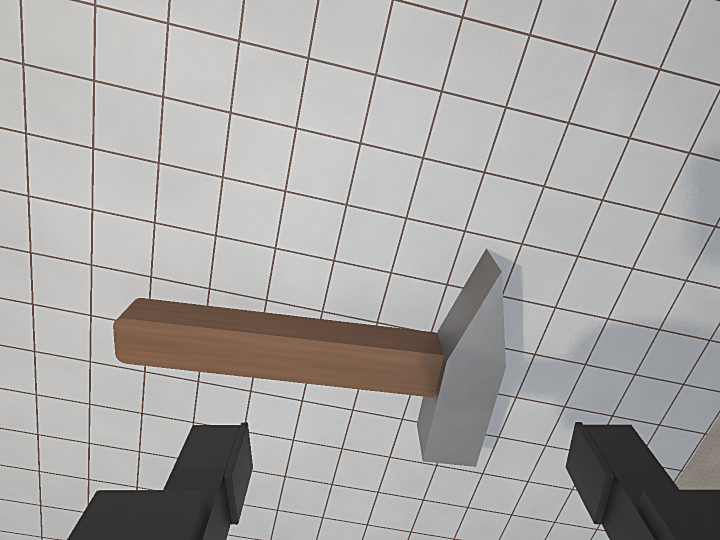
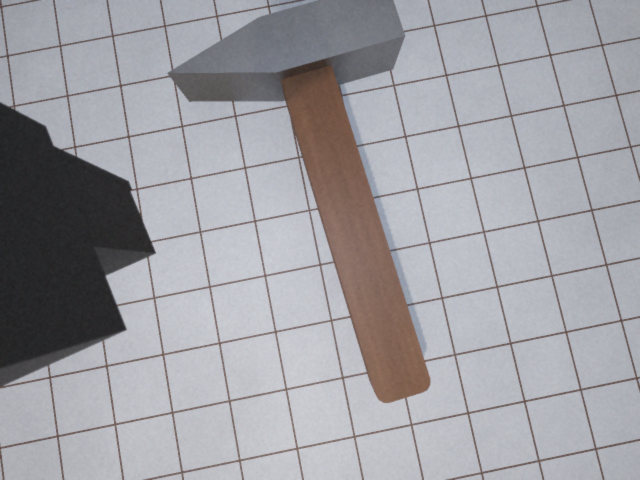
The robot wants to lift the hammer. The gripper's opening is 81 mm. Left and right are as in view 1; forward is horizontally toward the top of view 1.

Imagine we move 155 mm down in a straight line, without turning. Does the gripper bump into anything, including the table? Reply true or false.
true
